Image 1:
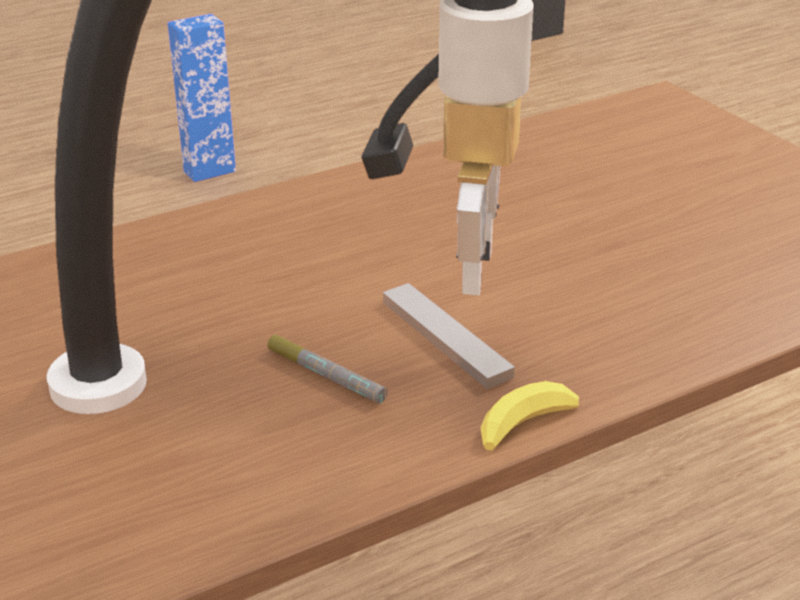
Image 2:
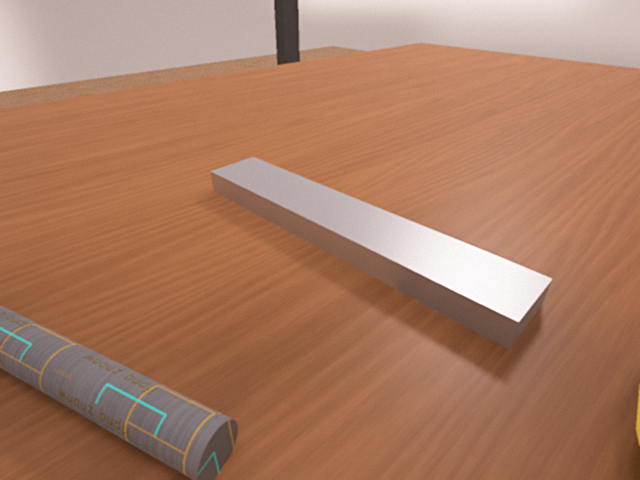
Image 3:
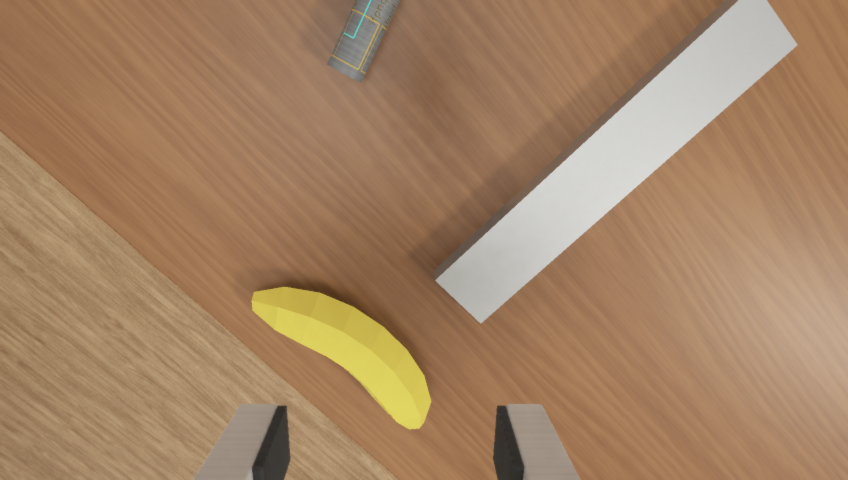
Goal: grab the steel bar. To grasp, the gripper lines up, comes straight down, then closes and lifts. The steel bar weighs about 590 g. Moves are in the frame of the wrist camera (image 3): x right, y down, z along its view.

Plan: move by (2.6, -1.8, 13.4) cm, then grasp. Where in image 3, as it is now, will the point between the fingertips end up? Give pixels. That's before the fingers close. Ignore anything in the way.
(461, 293)

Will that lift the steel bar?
No

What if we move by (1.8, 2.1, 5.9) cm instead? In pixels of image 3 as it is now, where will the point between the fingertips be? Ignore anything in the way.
(455, 426)

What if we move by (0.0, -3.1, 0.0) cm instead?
(392, 295)
